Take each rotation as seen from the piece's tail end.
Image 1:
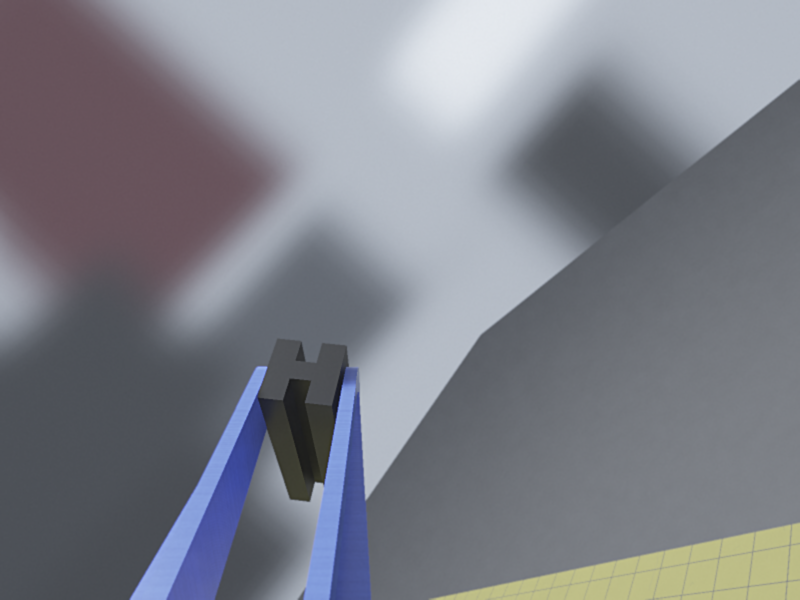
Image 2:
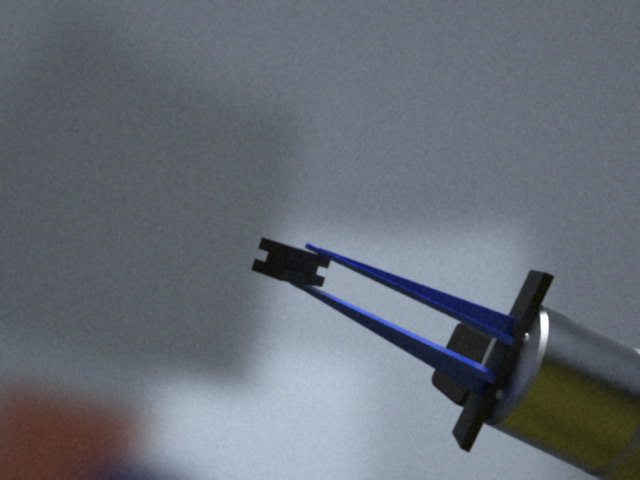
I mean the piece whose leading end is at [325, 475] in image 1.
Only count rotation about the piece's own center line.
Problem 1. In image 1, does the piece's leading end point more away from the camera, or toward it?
away

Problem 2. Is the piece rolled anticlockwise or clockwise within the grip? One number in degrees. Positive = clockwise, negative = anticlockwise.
8

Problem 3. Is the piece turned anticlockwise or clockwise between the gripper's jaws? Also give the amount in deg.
8 degrees clockwise
